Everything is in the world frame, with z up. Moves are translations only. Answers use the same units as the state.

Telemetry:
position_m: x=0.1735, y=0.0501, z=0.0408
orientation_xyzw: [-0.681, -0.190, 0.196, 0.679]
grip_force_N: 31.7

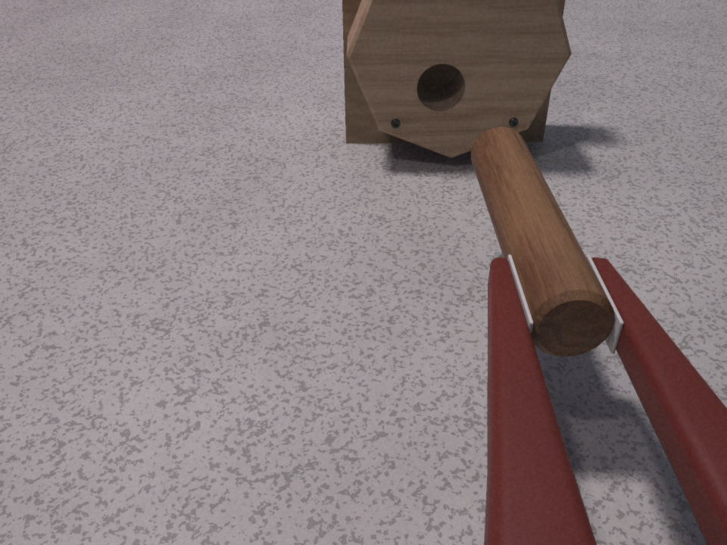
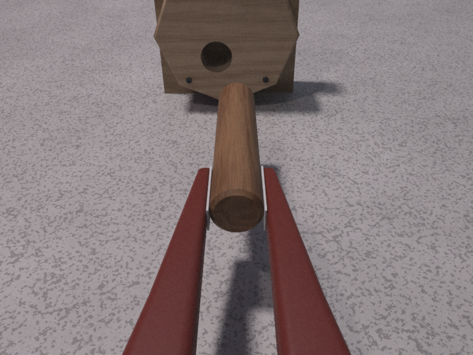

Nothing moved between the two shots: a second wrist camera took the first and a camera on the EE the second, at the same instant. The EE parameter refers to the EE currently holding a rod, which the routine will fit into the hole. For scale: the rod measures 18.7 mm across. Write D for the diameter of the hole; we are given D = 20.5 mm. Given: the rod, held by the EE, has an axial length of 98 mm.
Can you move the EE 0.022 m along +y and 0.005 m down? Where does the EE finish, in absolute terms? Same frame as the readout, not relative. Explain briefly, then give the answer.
Now at x=0.1735, y=0.0501, z=0.0408
Move by x=0.0000, y=0.0220, z=-0.0050
x: 0.1735 + 0.0000 = 0.1735
y: 0.0501 + 0.0220 = 0.0721
z: 0.0408 - 0.0050 = 0.0358
=> x=0.1735, y=0.0721, z=0.0358
